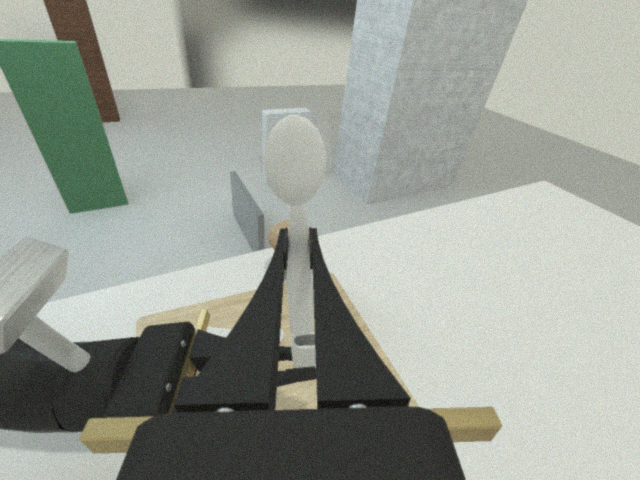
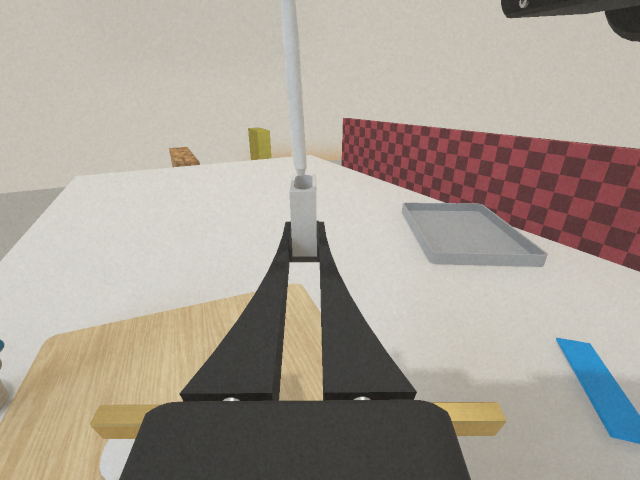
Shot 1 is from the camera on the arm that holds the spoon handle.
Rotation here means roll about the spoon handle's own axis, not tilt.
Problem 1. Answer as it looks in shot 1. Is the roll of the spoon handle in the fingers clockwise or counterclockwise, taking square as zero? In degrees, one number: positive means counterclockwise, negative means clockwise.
8
